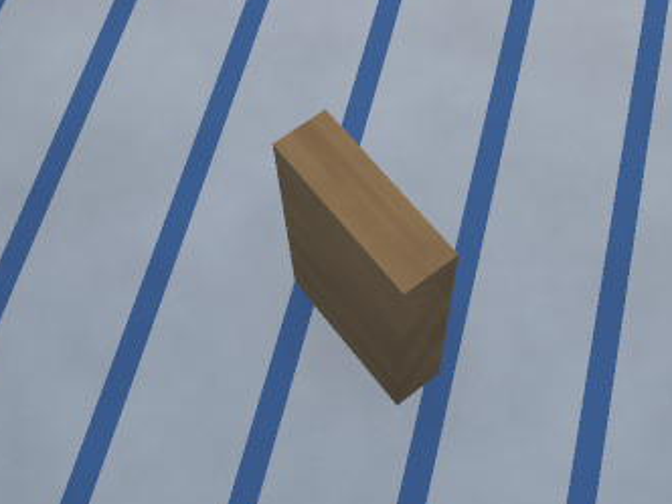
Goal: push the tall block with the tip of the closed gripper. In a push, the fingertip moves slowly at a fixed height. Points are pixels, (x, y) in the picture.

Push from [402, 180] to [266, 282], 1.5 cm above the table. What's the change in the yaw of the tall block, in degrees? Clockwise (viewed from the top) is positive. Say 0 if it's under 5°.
-54
